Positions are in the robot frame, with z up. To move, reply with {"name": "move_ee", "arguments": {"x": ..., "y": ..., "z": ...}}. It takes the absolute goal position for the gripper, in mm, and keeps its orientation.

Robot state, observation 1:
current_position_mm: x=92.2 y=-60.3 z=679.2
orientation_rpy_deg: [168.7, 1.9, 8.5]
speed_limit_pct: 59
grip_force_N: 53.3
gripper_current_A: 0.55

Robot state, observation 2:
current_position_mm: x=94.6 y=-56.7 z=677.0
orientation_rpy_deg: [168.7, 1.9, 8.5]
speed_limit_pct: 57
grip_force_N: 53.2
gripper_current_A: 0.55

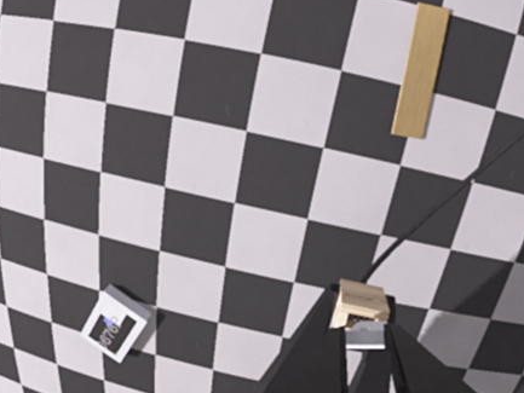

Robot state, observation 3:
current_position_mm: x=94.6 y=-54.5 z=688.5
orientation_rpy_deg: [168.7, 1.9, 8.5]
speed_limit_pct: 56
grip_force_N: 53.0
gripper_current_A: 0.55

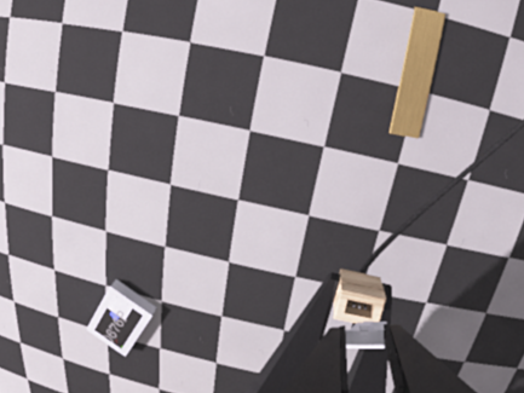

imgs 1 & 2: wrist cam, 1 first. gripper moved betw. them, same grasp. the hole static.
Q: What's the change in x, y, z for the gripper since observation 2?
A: x=0.0 y=2.2 z=11.5
